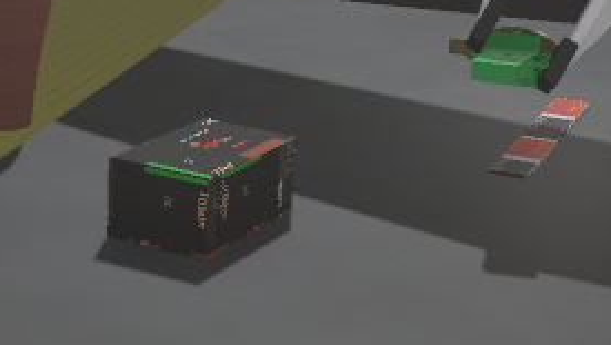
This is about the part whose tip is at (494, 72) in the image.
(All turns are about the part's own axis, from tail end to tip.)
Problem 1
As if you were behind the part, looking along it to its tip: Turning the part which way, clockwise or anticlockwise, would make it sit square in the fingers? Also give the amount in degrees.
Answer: Anticlockwise, 25.0°
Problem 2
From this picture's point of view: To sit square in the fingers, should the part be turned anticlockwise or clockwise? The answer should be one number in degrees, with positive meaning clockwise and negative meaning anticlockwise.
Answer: 25.0
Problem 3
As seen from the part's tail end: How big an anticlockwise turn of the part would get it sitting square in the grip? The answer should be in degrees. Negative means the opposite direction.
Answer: 25.0
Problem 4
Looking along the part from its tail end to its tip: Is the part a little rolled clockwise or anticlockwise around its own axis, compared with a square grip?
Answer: Clockwise
